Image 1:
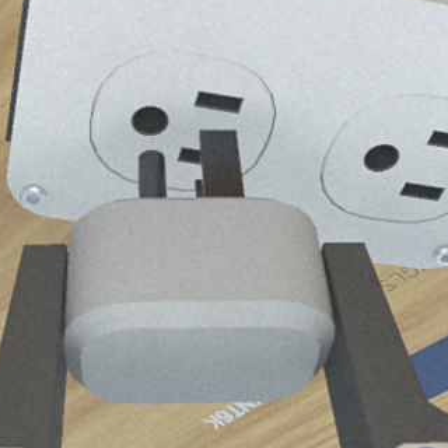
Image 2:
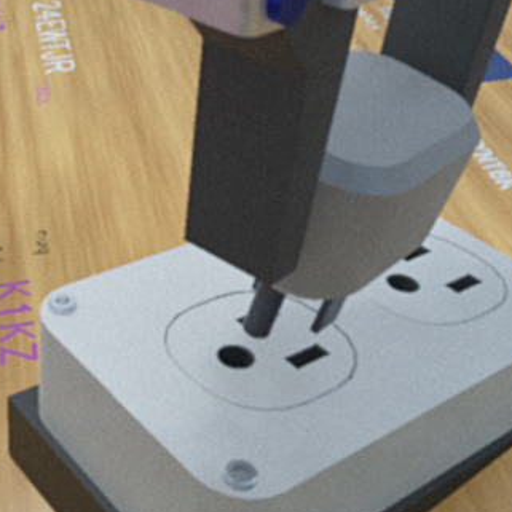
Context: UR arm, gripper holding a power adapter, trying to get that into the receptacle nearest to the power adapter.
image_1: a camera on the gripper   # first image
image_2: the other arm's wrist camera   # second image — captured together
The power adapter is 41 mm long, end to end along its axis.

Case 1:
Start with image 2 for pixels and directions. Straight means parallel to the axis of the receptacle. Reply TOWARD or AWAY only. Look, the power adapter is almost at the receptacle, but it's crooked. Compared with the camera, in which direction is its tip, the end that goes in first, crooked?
AWAY

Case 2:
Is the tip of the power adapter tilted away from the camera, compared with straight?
Yes

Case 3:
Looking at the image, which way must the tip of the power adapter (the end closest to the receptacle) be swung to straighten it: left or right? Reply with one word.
right

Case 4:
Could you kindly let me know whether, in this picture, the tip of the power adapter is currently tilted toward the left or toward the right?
The tip is tilted toward the left.

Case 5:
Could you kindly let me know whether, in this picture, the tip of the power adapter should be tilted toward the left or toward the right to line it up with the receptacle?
The tip should be tilted toward the right.

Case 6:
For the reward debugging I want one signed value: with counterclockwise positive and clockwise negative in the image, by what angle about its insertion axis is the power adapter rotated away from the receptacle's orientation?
11.4°

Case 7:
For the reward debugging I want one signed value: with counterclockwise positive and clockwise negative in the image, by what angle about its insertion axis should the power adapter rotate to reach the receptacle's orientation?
-11.4°

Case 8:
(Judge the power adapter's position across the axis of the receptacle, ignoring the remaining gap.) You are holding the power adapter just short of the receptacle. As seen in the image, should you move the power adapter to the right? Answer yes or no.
No

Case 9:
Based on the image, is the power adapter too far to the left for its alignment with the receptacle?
No

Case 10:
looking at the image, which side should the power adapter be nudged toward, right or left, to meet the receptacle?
left
